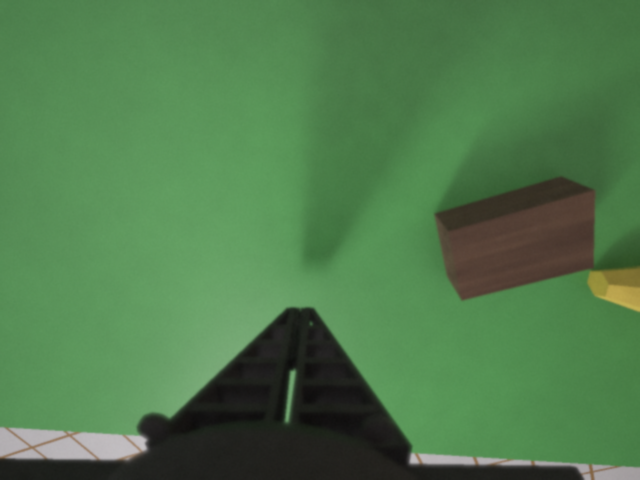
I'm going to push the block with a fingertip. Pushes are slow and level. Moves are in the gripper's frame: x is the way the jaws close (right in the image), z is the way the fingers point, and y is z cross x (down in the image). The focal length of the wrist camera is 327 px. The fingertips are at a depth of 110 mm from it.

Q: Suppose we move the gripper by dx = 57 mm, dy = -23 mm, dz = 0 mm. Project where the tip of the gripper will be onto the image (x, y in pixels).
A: (485, 251)

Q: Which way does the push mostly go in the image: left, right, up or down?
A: right

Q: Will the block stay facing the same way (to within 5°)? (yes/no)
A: yes
